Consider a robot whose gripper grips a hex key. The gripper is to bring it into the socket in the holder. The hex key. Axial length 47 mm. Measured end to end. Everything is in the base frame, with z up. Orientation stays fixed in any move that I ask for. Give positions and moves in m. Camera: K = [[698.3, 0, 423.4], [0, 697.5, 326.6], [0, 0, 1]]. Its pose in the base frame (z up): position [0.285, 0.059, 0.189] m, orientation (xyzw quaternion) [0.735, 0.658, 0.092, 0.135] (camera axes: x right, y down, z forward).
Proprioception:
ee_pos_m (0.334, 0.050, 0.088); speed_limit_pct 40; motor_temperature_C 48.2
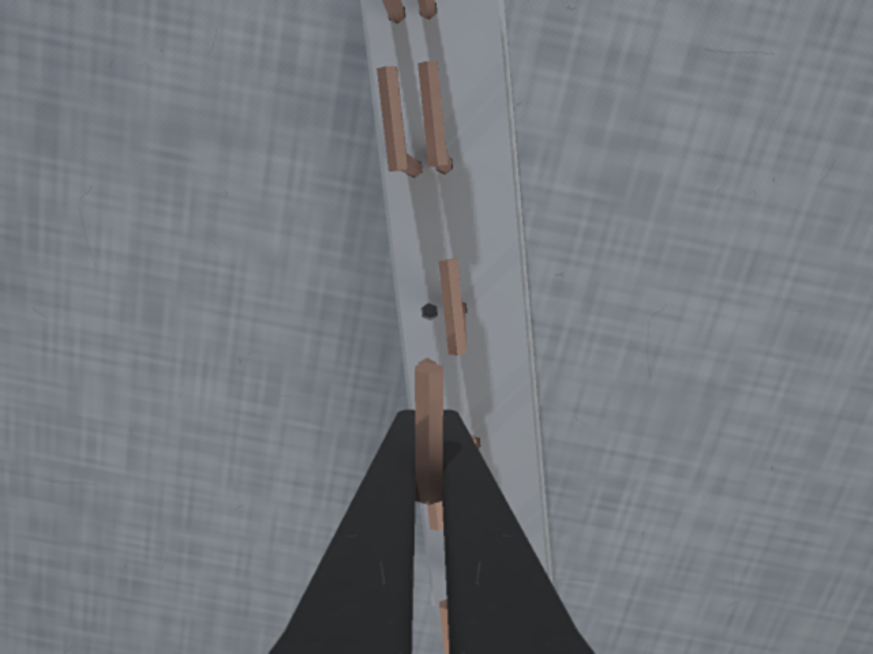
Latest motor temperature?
48.2 C

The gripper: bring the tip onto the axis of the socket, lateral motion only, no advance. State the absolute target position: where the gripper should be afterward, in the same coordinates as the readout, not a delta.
(0.330, 0.049, 0.087)

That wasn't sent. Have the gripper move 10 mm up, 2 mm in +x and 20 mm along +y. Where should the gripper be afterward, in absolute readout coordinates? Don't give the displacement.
(0.336, 0.070, 0.098)
